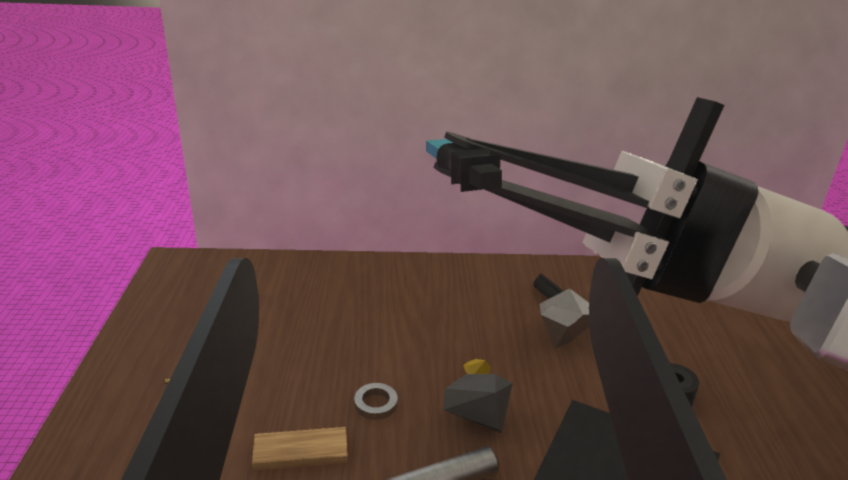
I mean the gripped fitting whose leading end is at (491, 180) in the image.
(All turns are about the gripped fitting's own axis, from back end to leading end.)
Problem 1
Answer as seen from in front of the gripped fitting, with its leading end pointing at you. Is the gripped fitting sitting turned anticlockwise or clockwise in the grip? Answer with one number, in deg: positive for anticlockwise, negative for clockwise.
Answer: 22

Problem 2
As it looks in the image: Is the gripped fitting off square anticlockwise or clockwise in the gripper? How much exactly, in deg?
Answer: anticlockwise, 22 degrees

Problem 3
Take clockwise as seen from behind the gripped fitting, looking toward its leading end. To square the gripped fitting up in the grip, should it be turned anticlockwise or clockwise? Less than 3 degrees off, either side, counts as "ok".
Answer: anticlockwise
